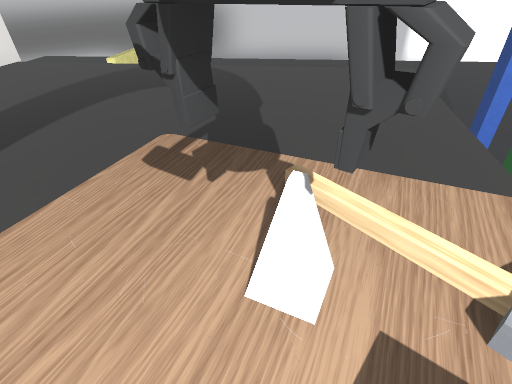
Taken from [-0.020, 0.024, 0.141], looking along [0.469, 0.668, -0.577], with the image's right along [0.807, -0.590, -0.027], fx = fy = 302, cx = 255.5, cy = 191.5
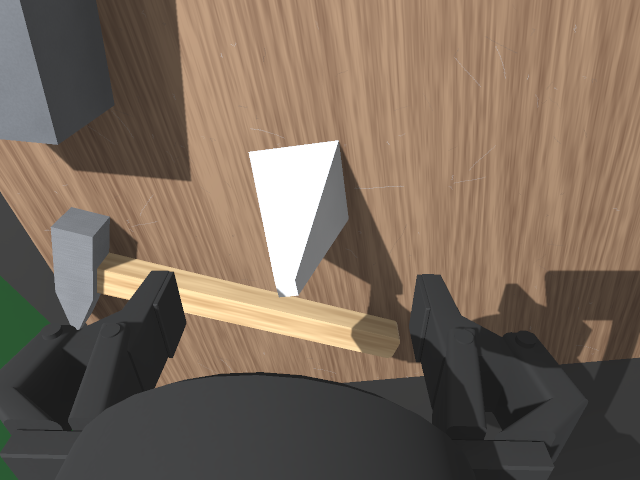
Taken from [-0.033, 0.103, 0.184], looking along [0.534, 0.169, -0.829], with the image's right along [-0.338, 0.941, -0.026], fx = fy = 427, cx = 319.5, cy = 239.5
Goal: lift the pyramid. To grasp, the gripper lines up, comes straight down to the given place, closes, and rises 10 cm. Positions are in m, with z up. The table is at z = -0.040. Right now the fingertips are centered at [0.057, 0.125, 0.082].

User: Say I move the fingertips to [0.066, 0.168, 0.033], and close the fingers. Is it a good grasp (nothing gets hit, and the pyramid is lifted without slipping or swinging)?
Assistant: No

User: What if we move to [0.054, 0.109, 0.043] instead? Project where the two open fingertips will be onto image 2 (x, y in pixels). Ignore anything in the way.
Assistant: [172, 214] and [364, 216]
